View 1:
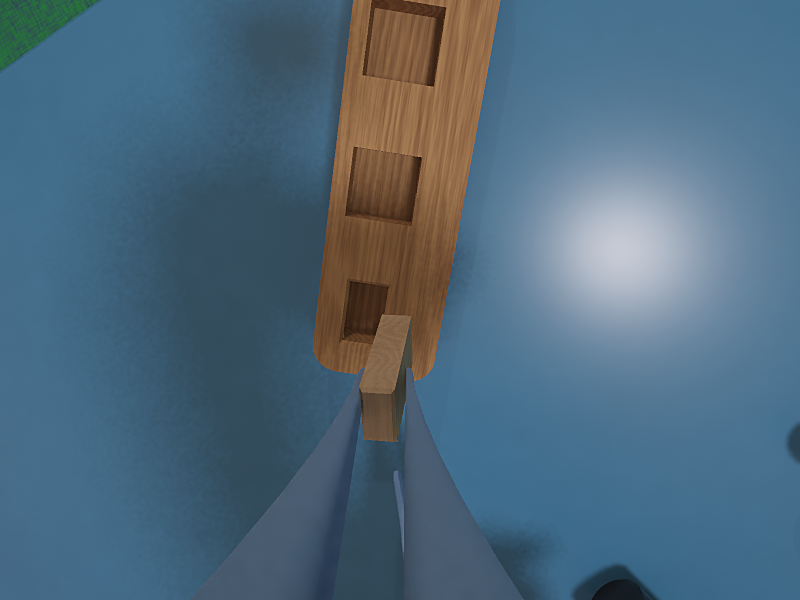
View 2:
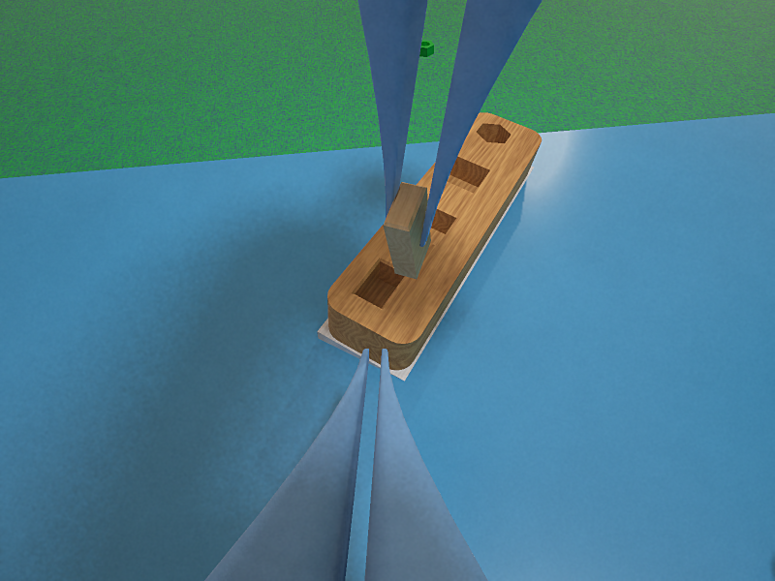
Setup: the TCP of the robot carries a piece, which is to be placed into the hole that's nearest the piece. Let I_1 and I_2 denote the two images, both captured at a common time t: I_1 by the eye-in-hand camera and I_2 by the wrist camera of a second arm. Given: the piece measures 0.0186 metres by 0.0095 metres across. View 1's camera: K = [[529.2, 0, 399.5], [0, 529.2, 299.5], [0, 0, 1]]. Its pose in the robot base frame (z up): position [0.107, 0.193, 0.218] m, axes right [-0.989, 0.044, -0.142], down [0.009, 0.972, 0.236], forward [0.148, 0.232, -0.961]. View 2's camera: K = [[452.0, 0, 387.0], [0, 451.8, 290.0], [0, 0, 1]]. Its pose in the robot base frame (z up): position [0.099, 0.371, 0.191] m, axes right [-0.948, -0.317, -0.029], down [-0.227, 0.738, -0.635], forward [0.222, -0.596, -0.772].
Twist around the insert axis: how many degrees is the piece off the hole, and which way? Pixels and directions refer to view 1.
9°, counterclockwise
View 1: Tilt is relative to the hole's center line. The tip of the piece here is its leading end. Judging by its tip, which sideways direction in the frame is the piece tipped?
Right
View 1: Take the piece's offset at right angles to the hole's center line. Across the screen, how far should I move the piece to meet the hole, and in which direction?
12.7 mm to the left
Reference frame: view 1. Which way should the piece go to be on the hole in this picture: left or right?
left
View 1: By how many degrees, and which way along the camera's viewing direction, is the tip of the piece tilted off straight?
16° toward the camera
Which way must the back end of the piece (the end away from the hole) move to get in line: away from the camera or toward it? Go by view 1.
Toward it
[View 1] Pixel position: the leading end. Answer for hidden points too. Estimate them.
(398, 337)
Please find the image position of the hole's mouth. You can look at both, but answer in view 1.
(364, 314)
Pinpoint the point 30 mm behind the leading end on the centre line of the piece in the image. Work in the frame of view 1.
(383, 397)
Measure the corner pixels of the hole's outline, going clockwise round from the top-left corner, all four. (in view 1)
(350, 281), (388, 287), (379, 346), (342, 340)
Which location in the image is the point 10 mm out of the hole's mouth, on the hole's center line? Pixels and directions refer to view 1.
(362, 322)
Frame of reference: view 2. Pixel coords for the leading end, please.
(413, 258)
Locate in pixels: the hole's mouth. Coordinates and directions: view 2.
(380, 282)
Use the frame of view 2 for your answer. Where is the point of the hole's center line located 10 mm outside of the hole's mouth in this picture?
(382, 269)
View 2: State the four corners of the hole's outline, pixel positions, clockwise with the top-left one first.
(380, 259), (406, 272), (381, 307), (354, 292)
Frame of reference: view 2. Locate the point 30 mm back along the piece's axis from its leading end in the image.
(407, 218)
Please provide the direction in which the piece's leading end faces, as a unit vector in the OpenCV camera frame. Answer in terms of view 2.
[0.13, 0.41, 0.90]
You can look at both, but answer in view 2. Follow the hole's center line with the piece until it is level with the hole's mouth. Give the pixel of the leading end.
(406, 292)
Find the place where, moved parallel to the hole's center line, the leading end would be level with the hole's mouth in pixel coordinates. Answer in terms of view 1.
(399, 316)
